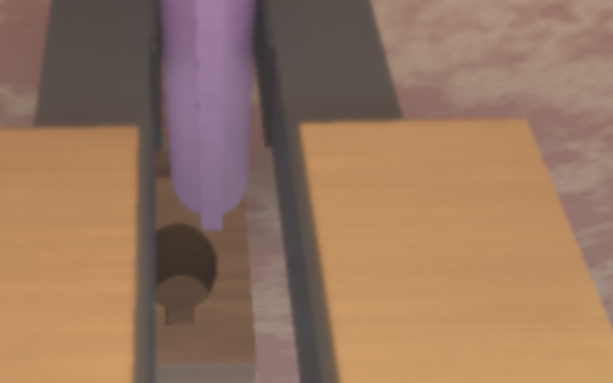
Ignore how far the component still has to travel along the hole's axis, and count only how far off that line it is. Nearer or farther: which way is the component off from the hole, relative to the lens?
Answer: Farther

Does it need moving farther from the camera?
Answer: No.

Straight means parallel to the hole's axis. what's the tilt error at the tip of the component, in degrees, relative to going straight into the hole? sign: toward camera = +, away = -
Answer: +3°

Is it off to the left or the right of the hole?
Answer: right

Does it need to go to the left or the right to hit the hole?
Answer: left
